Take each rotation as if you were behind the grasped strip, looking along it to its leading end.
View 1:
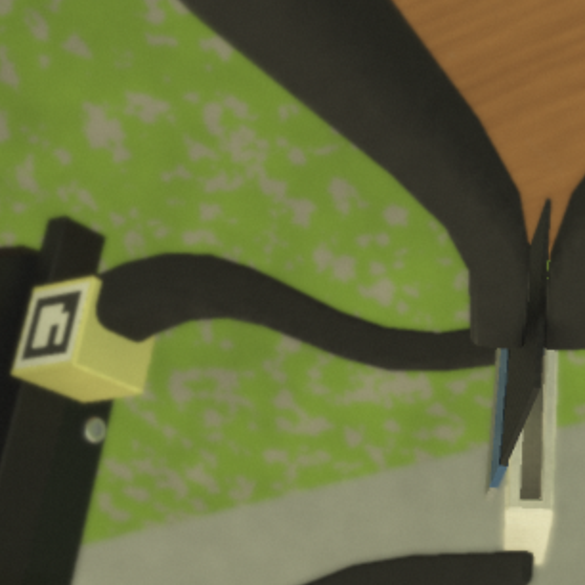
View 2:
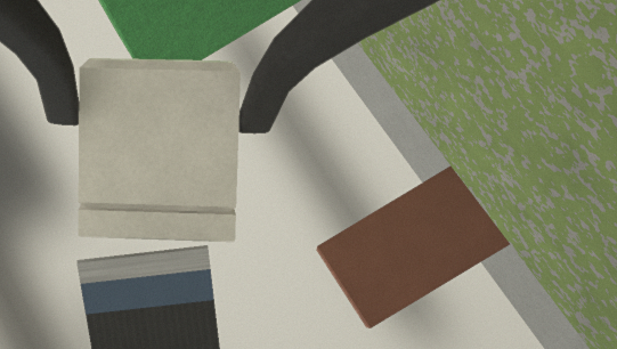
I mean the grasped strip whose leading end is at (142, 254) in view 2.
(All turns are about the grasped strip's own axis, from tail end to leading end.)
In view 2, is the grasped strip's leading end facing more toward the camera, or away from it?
Toward
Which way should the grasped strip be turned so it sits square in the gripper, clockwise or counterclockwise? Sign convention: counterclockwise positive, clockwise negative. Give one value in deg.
2
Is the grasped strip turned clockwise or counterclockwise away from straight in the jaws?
Clockwise
